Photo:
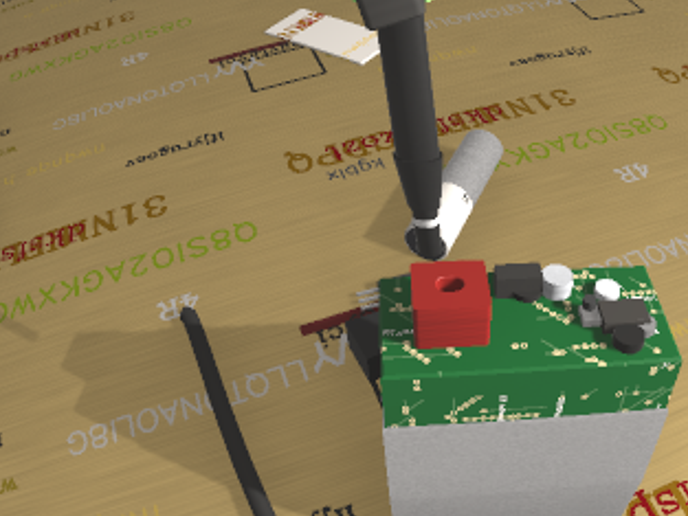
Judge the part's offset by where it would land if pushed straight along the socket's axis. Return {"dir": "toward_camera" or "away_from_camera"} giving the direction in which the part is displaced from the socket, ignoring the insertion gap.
{"dir": "toward_camera"}

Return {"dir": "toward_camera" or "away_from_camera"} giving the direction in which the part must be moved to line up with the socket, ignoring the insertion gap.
{"dir": "away_from_camera"}

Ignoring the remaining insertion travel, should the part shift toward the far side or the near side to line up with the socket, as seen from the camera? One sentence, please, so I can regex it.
It should shift toward the far side.

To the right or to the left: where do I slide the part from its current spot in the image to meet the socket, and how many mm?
To the right, 4.0 mm

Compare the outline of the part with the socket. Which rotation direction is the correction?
Counterclockwise

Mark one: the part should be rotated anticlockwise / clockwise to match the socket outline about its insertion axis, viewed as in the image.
anticlockwise

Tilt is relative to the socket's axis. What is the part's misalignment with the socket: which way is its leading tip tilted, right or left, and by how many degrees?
Right, 5.1 degrees

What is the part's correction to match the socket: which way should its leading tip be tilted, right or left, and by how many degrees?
Left, 5.1 degrees

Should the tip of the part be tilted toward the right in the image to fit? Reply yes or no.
no

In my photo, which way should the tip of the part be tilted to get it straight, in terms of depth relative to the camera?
Away from the camera
